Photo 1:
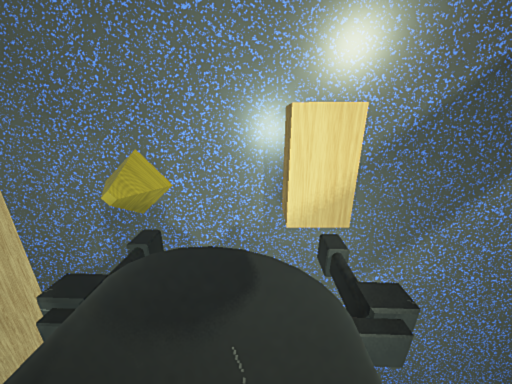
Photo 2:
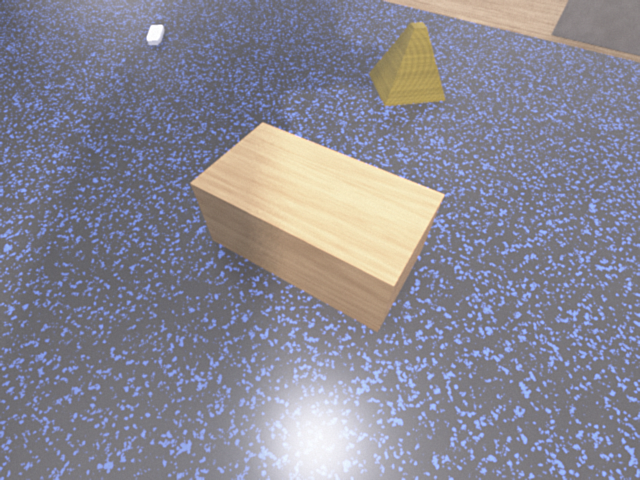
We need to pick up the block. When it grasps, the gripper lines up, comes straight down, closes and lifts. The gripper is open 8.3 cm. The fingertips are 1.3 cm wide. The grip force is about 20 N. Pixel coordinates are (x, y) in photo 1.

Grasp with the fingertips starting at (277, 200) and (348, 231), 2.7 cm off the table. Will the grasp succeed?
No.
